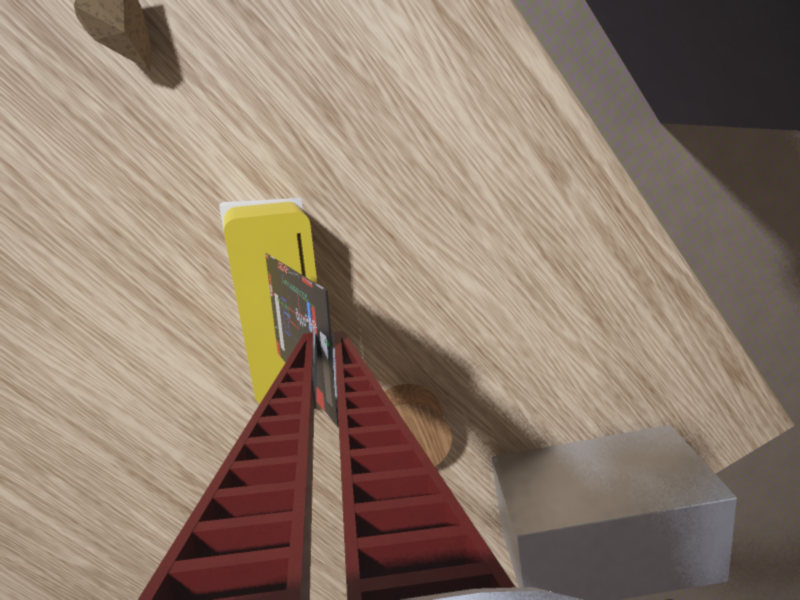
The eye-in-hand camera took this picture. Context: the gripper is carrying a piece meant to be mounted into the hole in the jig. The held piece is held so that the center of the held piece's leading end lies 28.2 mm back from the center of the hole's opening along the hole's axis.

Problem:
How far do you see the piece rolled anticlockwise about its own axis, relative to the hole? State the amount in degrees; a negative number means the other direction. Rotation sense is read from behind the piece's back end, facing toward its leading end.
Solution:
-2
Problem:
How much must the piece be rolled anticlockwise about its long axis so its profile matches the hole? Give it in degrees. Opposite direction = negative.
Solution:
2
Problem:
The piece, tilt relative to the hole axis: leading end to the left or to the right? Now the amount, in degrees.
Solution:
11° left
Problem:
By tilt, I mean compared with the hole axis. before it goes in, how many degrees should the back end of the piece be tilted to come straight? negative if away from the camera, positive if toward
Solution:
-2°
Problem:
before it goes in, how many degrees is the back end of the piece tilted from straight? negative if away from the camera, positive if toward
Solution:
+2°
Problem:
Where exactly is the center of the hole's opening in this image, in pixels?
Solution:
[304, 280]
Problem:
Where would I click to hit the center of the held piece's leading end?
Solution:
[272, 304]
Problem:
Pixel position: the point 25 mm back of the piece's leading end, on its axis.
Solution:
[285, 317]
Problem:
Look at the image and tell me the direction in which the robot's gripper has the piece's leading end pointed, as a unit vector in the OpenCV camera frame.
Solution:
[-0.48, -0.23, 0.84]
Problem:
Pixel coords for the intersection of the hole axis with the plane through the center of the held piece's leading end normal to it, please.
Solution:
[312, 296]
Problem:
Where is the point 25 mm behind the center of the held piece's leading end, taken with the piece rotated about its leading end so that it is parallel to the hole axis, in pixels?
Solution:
[276, 323]
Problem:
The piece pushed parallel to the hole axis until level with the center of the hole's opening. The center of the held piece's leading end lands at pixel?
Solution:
[268, 287]
